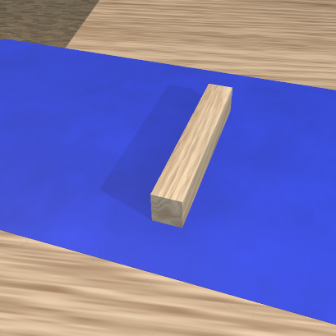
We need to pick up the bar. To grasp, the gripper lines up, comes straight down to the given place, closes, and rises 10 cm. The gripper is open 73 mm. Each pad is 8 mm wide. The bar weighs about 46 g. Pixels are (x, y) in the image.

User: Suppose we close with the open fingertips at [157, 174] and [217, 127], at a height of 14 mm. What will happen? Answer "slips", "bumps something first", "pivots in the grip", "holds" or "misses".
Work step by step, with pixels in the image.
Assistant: Way in: a finger hits the bar at [216, 114].
Answer: bumps something first
